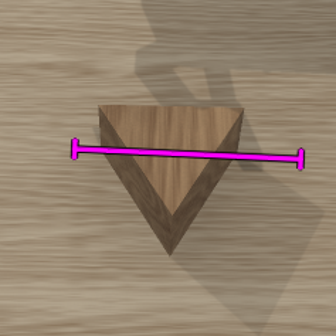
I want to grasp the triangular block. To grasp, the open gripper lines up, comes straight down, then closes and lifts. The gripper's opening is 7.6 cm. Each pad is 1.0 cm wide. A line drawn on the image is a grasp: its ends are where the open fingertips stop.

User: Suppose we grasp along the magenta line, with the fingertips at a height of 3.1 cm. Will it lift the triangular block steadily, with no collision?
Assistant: No
